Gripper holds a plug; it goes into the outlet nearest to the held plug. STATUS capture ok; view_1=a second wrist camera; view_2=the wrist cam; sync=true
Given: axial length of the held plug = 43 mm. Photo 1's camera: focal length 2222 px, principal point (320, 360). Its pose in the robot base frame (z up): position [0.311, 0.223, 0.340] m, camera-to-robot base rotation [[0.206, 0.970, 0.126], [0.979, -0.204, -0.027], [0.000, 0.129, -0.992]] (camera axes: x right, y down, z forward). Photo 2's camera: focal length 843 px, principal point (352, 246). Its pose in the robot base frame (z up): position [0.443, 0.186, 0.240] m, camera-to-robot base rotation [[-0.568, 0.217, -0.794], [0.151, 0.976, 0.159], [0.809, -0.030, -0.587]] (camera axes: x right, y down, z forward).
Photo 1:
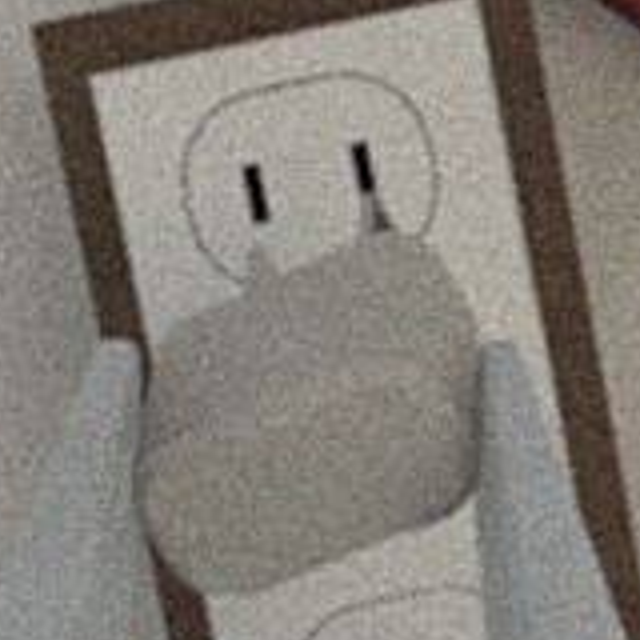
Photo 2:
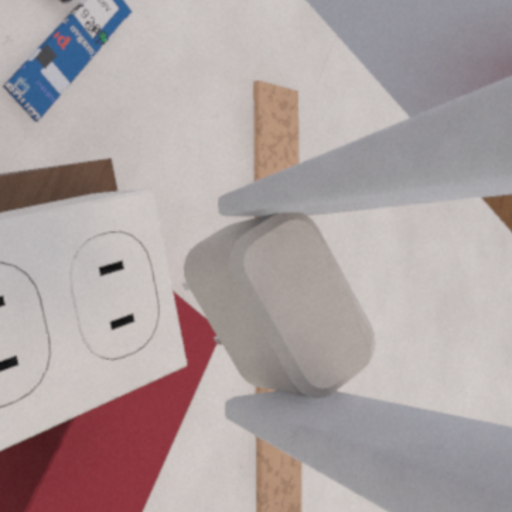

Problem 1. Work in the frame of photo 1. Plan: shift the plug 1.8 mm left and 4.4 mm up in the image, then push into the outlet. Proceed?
Not yet. Tilt the plug's tail end 3 degrees right and 24 degrees up in the image, pivoting on its leading end. Twist it 16 degrees clockwise, as seen from its tail end. Then make that move, and push it straight in.
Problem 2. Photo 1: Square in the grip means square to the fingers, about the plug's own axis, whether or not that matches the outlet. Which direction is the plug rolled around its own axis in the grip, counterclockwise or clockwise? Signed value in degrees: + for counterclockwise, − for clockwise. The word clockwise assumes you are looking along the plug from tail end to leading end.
+29
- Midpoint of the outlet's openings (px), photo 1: (310, 182)
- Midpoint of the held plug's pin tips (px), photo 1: (326, 243)
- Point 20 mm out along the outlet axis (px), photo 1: (309, 191)
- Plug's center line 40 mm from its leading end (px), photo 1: (305, 468)
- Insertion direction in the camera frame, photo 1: [0.00, -0.13, 0.99]
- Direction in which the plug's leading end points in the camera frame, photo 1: [0.05, -0.52, 0.85]
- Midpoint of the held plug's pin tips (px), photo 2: (211, 306)
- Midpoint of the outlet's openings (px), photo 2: (117, 295)
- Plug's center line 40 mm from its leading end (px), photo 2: (300, 304)
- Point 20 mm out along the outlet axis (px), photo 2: (177, 295)
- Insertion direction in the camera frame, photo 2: [-0.81, 0.03, 0.59]
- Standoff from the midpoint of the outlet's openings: 34.8 mm
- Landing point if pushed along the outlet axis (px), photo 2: (101, 304)
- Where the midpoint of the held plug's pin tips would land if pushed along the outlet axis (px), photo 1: (325, 220)
